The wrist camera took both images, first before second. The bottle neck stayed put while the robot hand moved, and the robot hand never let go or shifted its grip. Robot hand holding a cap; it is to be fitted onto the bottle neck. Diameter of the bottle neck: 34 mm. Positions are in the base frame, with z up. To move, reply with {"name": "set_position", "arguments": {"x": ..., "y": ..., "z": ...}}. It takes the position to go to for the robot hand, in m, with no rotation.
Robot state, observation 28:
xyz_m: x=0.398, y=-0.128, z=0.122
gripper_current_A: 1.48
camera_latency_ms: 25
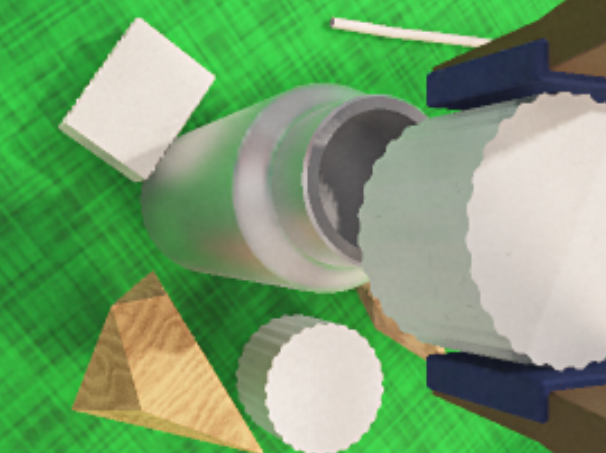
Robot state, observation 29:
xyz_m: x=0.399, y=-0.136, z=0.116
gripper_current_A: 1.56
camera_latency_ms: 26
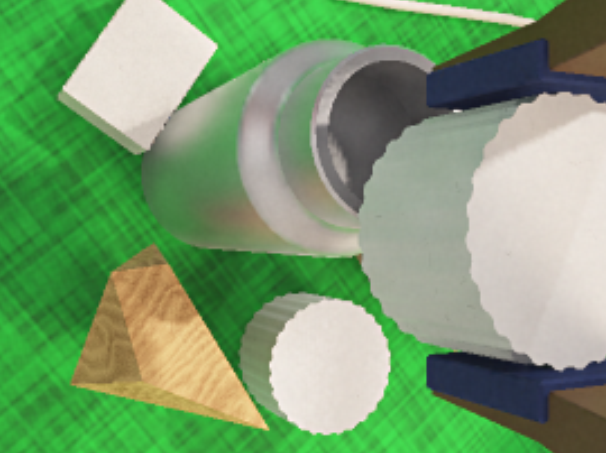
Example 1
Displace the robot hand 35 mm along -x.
{"name": "set_position", "arguments": {"x": 0.364, "y": -0.136, "z": 0.116}}

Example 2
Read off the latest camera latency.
26 ms
